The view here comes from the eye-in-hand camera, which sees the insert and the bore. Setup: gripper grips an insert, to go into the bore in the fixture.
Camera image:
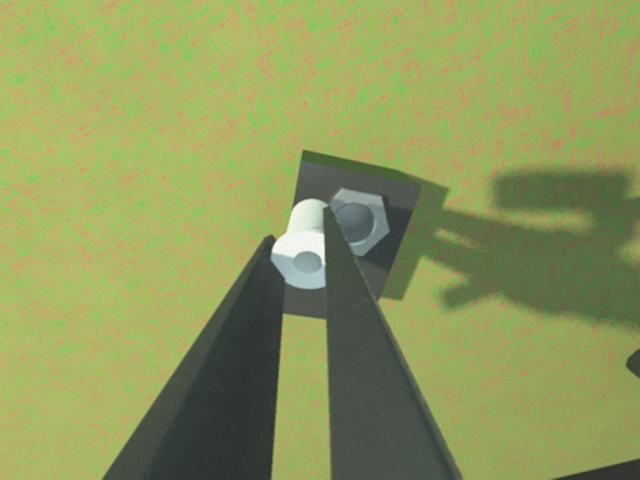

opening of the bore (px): [353, 224]
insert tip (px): [312, 218]
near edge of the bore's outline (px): [349, 204]
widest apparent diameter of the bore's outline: 43 px
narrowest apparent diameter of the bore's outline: 39 px
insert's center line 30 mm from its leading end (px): [308, 259]
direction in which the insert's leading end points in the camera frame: [0.03, -0.57, 0.82]
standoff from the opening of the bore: 1.1 cm
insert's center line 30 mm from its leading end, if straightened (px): [313, 248]
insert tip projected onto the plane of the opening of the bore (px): [312, 211]
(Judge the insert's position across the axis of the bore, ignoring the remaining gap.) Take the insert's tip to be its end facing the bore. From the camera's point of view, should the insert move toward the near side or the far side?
Toward the far side.
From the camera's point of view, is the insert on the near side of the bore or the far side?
The near side.
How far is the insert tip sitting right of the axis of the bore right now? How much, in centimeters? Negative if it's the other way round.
-1.9
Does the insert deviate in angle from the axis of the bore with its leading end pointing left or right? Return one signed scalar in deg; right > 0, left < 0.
6
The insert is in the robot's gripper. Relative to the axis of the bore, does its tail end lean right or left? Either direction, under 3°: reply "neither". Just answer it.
left
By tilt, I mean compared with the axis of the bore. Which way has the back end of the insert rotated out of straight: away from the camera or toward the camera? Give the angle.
Away from the camera, 8°
